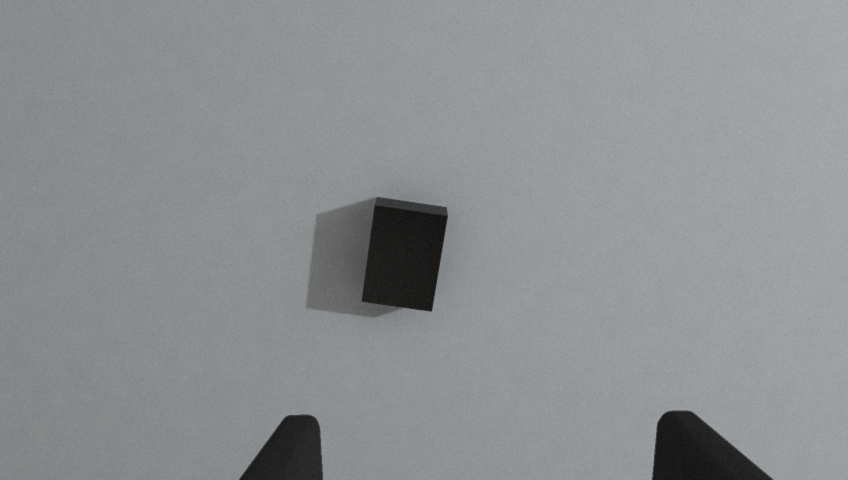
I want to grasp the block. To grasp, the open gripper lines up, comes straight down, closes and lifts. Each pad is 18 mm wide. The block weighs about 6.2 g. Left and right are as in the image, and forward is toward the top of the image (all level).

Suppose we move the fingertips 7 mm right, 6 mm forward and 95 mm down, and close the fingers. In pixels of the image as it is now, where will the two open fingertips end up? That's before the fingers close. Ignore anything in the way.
(390, 256) and (580, 254)

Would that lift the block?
No.

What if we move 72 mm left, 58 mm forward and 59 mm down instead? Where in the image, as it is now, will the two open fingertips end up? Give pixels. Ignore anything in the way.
(28, 85) and (275, 82)

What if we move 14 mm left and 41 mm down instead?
(283, 352) and (532, 350)

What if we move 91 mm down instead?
(365, 278) and (556, 276)

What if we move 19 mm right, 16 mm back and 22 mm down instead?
(432, 464) and (706, 461)

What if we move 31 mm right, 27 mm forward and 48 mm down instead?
(485, 227) and (737, 224)
